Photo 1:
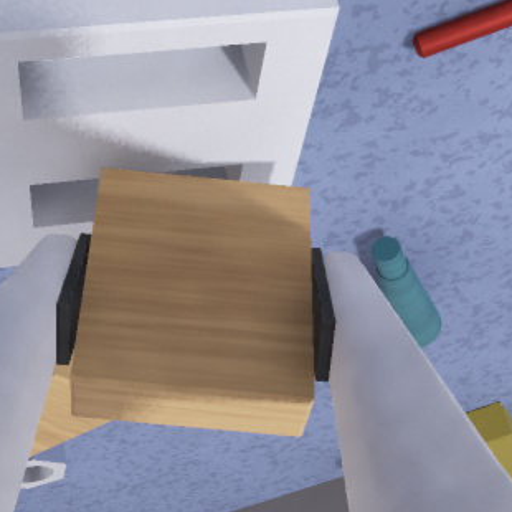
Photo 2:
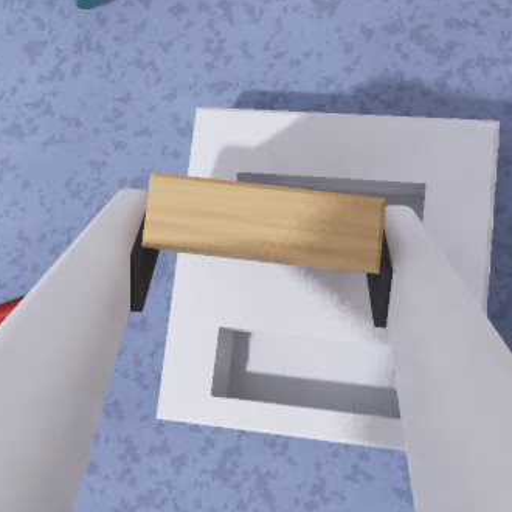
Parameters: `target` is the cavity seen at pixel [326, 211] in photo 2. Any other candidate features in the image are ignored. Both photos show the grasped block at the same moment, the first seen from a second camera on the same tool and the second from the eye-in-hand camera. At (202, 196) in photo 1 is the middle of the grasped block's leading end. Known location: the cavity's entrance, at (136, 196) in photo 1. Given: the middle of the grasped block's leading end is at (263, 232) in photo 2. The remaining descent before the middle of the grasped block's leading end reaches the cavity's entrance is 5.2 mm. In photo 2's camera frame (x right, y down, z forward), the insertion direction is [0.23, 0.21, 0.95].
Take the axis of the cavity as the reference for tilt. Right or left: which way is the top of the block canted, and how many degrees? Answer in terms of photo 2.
Right, 13 degrees
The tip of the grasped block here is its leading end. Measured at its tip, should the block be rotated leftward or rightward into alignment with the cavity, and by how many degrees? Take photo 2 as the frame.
Rightward, 13°
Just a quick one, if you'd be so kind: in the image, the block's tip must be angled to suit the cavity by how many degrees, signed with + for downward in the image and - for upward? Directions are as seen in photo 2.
+8°
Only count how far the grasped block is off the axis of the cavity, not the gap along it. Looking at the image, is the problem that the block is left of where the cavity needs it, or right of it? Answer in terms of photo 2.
It's left of it.
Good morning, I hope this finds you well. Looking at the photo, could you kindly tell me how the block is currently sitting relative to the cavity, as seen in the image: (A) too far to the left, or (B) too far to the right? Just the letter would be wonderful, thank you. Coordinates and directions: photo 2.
A
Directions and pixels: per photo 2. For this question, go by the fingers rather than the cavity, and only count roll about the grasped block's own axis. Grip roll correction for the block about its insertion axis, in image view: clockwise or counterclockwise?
counterclockwise
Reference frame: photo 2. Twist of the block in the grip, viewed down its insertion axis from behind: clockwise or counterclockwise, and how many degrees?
Clockwise 3°
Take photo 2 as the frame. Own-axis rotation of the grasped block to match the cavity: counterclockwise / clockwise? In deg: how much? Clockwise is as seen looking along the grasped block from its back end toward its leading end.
counterclockwise, 1 deg
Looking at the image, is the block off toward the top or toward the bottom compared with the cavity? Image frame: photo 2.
It's off toward the bottom of the image.
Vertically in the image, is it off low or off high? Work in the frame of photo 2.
Low
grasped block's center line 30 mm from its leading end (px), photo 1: (193, 354)
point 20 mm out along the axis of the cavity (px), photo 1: (155, 300)
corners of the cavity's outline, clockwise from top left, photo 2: (237, 171), (426, 183), (420, 252), (229, 237)
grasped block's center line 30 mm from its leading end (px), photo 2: (264, 225)
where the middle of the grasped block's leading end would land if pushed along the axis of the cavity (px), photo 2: (269, 237)
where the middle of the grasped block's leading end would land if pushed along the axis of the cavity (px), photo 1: (197, 170)
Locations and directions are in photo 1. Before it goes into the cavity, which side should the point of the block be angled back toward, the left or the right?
It should be angled back toward the left.
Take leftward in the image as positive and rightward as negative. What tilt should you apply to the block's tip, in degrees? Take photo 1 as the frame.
12°
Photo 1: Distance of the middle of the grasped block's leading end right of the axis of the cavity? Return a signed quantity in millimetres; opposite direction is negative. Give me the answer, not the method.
10.6
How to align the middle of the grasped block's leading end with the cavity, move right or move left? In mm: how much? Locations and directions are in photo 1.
left, 10.6 mm
